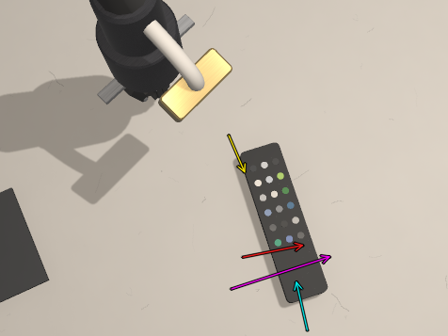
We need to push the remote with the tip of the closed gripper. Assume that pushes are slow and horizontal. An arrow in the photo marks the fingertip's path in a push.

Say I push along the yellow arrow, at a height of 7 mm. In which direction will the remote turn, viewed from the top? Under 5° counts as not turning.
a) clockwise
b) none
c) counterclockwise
b
